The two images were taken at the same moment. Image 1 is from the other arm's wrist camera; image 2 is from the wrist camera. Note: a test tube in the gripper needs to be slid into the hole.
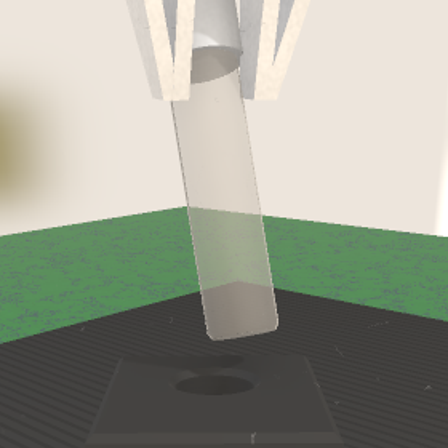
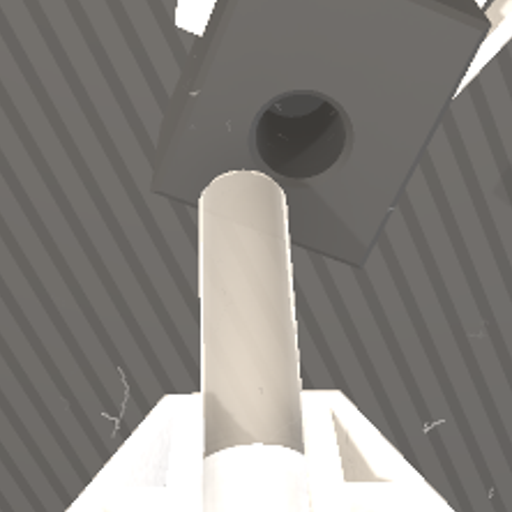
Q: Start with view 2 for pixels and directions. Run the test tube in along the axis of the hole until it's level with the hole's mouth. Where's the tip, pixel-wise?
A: [242, 183]

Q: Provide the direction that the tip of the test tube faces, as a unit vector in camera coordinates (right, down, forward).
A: [-0.01, -0.76, 0.65]

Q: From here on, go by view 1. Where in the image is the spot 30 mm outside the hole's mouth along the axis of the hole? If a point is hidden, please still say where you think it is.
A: [213, 157]

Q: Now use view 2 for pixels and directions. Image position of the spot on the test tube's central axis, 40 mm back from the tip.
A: [254, 478]

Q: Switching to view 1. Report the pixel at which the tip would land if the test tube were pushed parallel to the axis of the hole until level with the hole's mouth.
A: [243, 364]

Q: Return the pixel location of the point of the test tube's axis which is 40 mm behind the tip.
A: [201, 66]

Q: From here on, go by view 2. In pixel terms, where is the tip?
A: [242, 198]

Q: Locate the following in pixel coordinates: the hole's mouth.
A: [300, 139]

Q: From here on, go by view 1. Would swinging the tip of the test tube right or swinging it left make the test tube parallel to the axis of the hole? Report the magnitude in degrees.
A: Left, 9 deg

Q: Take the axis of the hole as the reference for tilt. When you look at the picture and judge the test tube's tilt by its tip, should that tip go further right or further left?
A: The tip should go further left.

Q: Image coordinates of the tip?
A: [244, 334]

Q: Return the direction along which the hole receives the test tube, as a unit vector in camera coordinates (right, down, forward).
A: [0.02, 0.94, 0.34]

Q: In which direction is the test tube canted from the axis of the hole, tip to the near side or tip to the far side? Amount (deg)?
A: Near side, 17 deg

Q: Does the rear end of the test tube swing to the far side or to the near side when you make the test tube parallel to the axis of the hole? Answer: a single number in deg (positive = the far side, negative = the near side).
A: -17

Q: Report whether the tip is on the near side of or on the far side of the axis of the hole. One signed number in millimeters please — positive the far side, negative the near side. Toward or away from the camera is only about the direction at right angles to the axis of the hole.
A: 8

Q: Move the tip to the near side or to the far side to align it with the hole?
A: Near side

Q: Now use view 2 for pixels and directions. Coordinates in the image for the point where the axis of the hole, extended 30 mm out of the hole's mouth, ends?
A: [315, 251]

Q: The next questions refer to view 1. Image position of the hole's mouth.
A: [214, 380]

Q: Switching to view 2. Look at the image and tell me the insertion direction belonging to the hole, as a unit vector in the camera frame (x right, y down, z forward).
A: [0.02, -0.49, 0.87]
